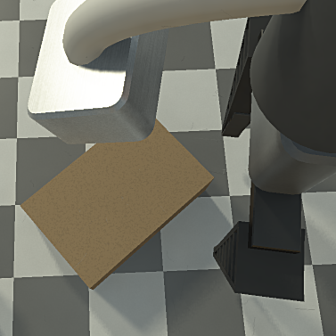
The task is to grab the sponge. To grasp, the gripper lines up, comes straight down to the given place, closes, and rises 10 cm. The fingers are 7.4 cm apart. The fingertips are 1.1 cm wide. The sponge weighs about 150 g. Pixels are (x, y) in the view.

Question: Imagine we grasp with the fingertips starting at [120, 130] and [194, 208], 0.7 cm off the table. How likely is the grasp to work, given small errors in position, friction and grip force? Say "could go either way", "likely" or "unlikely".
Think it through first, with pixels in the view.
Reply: Way in: clear.
The fingers overlap it by 2.1 cm from their tips.
Width at the pads: 6.4 cm
Once gripped, the pads press on it head-on.
Weight: about 150 g
Center of mass: [118, 197], 3.4 cm horizontally from the middle of where it's gripped
The pads can hold that.
Answer: likely
